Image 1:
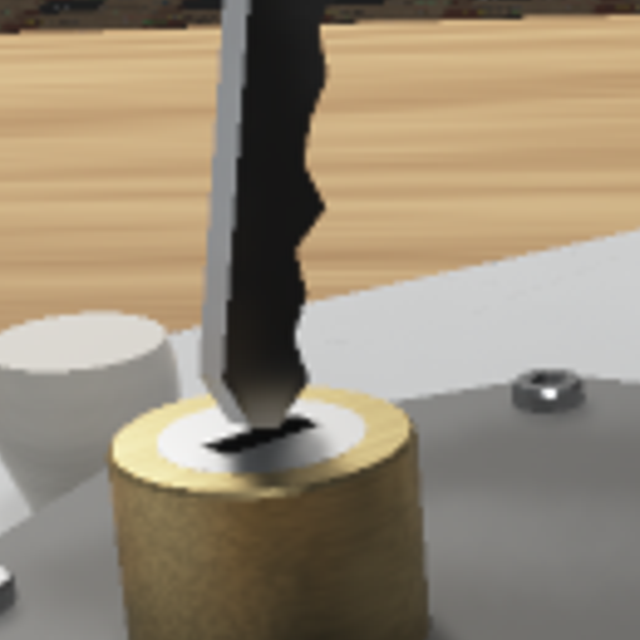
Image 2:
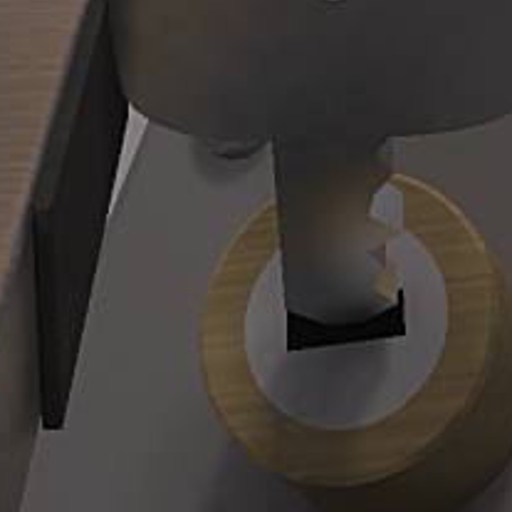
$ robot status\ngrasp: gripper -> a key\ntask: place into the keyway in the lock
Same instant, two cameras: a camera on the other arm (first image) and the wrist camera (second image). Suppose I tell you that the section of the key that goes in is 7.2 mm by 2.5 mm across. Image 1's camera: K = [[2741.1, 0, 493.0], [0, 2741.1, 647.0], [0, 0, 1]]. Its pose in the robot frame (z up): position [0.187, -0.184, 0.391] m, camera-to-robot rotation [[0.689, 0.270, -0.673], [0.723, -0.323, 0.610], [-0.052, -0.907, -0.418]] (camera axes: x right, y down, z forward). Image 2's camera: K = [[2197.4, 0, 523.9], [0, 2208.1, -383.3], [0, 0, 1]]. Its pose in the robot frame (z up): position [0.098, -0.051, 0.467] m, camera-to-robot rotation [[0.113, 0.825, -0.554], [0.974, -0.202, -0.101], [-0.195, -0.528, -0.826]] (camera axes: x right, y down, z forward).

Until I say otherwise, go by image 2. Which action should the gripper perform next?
Tilt the key's rear end 14° left and 6° toward the bottom of the picture, pivoting on its tip. Shift the key 0.9 mm toward the bottom of the picture. Then slide it straight in.
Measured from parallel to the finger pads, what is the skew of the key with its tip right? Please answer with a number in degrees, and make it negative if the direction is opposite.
0
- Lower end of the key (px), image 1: (253, 424)
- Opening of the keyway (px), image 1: (261, 435)
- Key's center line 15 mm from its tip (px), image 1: (270, 185)
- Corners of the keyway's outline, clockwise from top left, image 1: (198, 446), (295, 414), (323, 424), (226, 457)
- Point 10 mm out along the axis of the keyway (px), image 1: (247, 283)
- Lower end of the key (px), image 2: (343, 304)
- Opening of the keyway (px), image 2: (345, 320)
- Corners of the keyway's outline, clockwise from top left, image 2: (286, 304), (403, 288), (405, 335), (287, 351)
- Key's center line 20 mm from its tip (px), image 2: (340, 169)
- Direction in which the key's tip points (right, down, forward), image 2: [-0.06, 0.62, 0.78]
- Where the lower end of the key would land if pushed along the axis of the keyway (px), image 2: (345, 306)
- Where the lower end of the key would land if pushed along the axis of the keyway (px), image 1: (254, 432)
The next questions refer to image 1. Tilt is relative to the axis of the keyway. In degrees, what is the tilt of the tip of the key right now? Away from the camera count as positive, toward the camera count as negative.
-12°
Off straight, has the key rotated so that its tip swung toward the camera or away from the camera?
Toward the camera
